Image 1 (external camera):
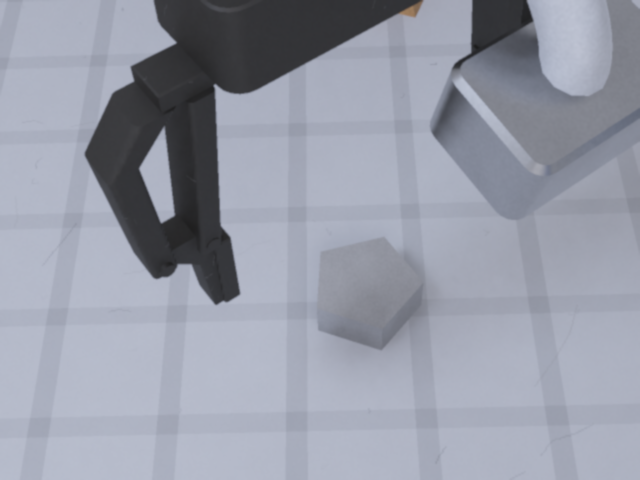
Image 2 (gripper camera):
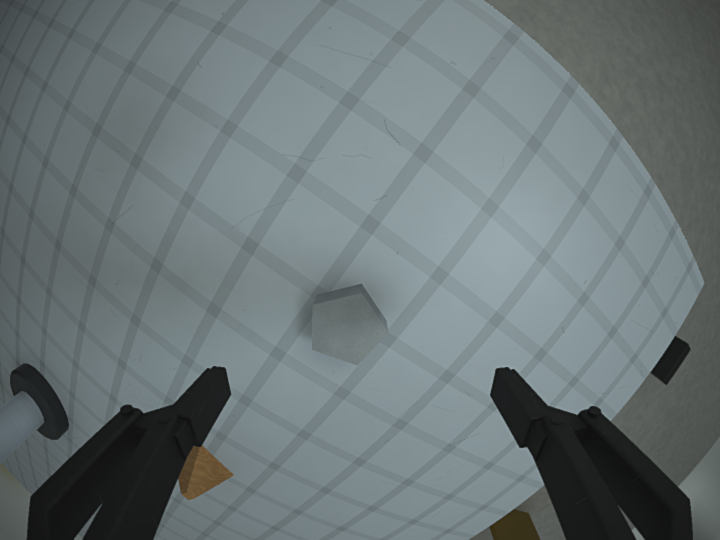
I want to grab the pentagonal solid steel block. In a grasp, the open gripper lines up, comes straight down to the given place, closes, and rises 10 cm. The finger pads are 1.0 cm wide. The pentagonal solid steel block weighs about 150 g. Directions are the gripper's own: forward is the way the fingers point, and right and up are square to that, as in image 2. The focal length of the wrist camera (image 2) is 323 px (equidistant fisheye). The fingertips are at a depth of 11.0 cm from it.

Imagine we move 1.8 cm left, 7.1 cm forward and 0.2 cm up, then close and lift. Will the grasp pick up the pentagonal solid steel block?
Yes.
